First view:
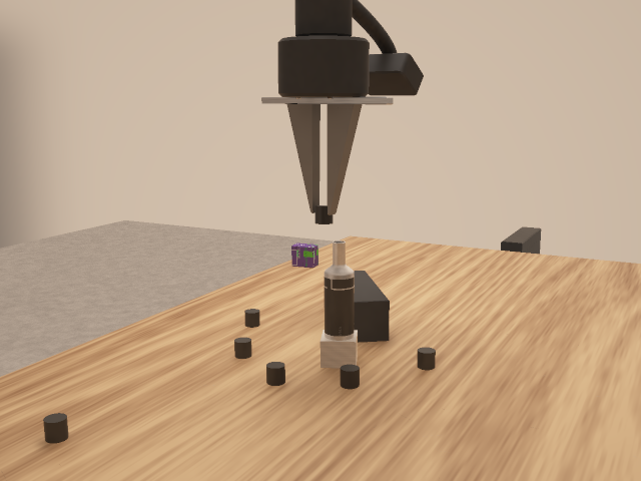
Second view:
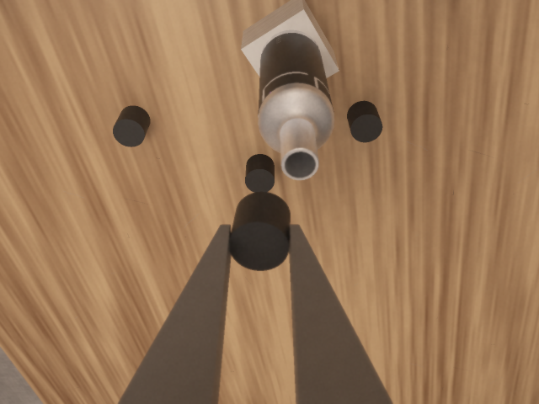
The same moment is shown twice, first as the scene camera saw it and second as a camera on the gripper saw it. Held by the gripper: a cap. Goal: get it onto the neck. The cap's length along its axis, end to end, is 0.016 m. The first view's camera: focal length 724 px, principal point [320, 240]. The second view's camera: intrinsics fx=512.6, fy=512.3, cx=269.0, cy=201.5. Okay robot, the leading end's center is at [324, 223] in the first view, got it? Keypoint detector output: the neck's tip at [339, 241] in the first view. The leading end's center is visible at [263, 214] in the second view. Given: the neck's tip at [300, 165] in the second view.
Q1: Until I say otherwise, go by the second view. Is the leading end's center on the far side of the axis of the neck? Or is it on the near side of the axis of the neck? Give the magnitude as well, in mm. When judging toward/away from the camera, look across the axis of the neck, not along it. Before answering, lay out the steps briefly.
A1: The second view: leading end at [263, 214], neck at [300, 165]
The first view: leading end at [324, 223], neck at [339, 241]
Let g be the gap along the axis, d the offset away from the second view's camera, and s the offset to the right in the second view
s ≈ -11.6 mm
In the second view it looks 13.4 mm out along the axis: 0.54 g + 0.84 d + 0.06 s = 13.4
In the first view it looks 16.0 mm out along the axis: 0.98 g - 0.17 d - 0.11 s = 16.0
Solving: g = 16.1 mm, d = 6.4 mm
=> 6.4 mm to the far side

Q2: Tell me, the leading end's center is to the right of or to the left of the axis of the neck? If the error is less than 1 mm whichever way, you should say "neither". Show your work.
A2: Leading end at [263, 214], neck at [300, 165]
Gap along the axis ≈ 16.2 mm
Pushed straight on, it lands at [263, 183]
Its miss has a component of 37.1 px left
Scale that way ≈ 3.21 px/mm
Offset = 37.1 / 3.21 = 11.6 mm
=> left

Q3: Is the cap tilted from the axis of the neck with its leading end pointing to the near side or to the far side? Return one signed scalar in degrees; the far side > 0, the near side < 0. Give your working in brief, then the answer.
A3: Leading end at [263, 214]
10 mm back along its center line: [260, 234]
If it were straight, that would be at [262, 237]
The difference has a component of 2.5 px to the near side
At about 2.79 px/mm, that's 2.5 / 2.79 = 0.9 mm
Its rear end leans asin(0.9 / 10) = 5° that way, so its leading end points to the far side
=> +5

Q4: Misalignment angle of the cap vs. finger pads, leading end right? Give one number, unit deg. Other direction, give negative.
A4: +4
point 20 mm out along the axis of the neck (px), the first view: [339, 219]
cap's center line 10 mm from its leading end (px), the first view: [324, 212]
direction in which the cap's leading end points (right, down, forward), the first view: [0.00, 1.00, 0.10]
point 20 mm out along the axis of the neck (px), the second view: [303, 203]
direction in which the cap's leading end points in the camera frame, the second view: [0.06, -0.52, 0.85]
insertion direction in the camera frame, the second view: [0.00, -0.59, 0.80]
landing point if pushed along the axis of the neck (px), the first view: [324, 241]

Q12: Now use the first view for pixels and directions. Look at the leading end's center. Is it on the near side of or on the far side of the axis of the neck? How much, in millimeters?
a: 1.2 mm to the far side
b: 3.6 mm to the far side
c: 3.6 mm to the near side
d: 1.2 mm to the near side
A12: a

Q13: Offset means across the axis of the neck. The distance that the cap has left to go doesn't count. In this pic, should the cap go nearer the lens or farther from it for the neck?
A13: Nearer
